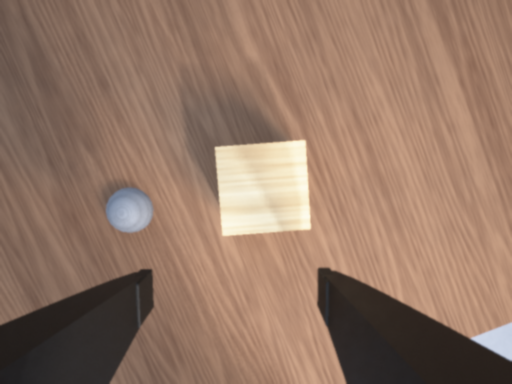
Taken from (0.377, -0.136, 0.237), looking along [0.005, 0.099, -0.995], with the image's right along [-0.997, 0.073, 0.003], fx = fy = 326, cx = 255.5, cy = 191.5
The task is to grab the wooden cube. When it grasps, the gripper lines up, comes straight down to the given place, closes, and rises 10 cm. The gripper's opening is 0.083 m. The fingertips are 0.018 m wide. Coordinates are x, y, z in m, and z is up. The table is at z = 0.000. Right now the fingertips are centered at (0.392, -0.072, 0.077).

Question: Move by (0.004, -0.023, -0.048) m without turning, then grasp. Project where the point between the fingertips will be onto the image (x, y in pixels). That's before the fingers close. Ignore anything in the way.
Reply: (230, 225)

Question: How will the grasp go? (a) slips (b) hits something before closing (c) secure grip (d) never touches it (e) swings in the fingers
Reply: b

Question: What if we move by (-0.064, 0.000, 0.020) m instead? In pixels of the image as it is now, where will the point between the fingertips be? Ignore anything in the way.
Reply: (376, 294)

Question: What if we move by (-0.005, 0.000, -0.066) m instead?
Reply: (247, 250)

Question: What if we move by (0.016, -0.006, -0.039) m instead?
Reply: (212, 255)

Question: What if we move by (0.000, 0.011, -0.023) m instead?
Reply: (239, 290)

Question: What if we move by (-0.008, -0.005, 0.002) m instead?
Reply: (251, 277)

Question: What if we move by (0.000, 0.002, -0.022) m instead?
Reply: (238, 275)

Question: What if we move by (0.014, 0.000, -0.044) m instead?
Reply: (217, 262)
